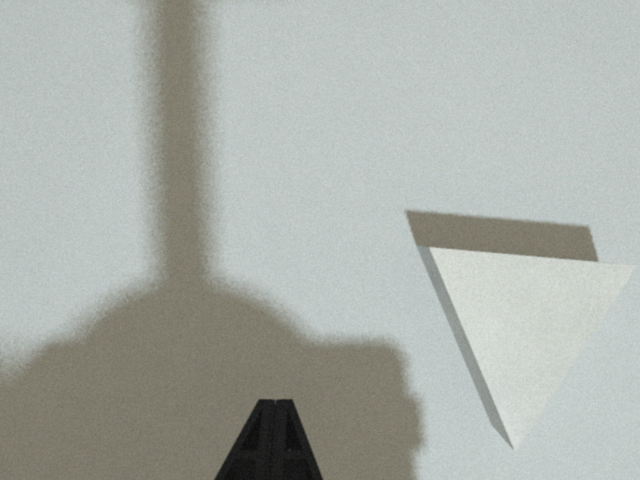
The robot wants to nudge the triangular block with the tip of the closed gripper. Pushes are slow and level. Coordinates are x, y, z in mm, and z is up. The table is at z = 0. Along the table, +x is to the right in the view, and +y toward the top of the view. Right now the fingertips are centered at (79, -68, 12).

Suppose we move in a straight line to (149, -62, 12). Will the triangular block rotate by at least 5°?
Yes.

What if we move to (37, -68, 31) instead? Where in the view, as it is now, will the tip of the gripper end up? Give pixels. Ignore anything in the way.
(57, 452)
